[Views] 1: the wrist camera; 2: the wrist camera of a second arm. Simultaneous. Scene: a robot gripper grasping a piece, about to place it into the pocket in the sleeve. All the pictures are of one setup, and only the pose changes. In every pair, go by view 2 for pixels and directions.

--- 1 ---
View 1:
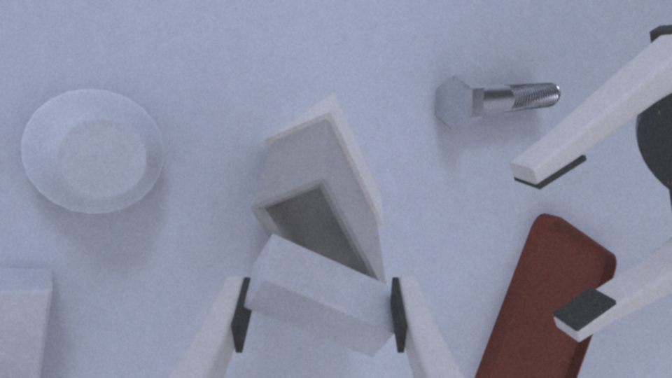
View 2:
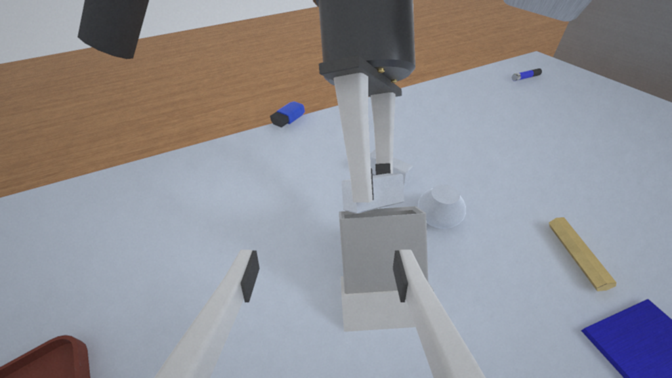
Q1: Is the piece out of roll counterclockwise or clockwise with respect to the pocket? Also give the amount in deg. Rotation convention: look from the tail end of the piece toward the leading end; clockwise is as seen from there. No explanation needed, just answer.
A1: 36° counterclockwise

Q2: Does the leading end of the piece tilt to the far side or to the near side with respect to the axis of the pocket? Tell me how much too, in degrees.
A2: 0°

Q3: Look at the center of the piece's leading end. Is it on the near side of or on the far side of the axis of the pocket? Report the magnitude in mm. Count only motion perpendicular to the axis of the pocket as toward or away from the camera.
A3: 1 mm to the far side
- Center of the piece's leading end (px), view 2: (374, 206)

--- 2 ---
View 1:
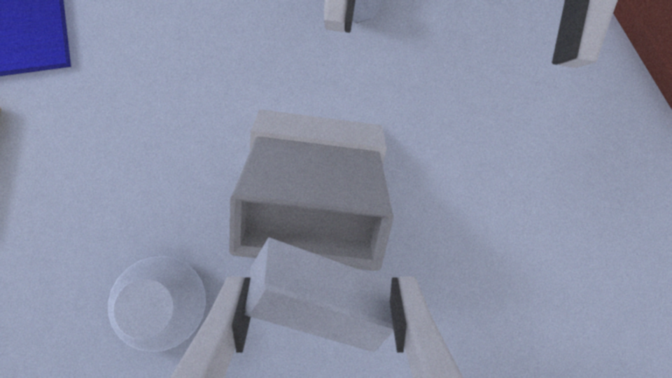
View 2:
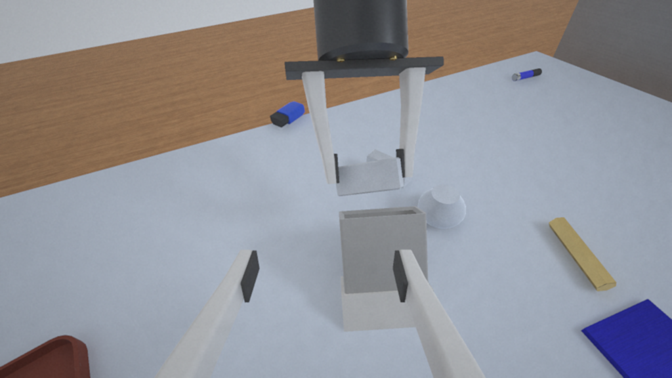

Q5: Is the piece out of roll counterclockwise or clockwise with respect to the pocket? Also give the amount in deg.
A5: 21° clockwise

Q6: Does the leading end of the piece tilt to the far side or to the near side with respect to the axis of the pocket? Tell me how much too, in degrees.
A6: 4° to the near side

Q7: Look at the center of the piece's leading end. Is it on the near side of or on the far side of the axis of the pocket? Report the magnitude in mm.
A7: 4 mm to the far side
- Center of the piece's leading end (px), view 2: (370, 191)

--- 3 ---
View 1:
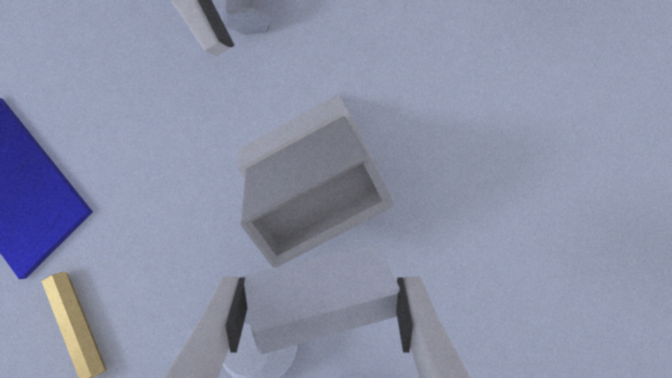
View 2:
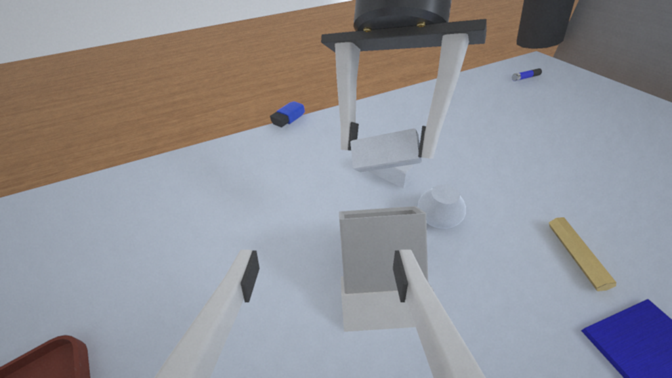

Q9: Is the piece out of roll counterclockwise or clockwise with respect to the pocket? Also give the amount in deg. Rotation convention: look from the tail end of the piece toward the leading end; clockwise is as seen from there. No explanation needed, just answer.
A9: 22° clockwise

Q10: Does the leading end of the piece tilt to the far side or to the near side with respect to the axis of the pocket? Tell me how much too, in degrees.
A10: 14° to the near side

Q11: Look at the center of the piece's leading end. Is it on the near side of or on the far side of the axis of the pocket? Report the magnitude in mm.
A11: 2 mm to the far side
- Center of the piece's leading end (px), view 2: (387, 166)

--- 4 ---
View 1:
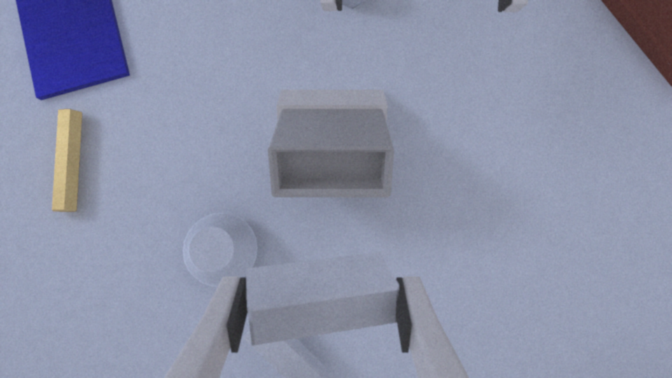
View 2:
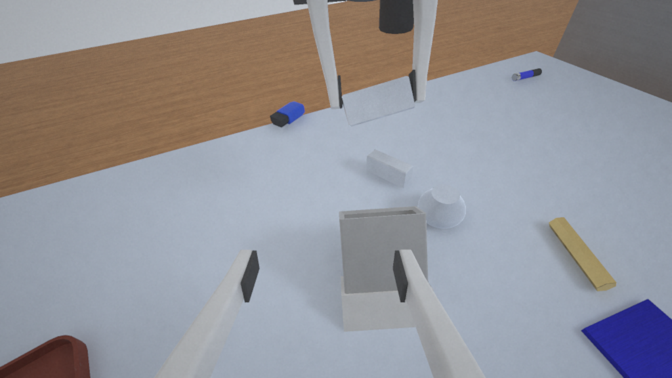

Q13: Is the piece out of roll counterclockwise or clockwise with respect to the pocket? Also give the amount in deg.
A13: 0°

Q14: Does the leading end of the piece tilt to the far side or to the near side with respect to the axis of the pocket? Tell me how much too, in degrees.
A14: 8° to the far side

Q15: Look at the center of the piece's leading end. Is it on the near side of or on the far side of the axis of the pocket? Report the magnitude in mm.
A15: 6 mm to the far side
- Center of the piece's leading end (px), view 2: (380, 117)
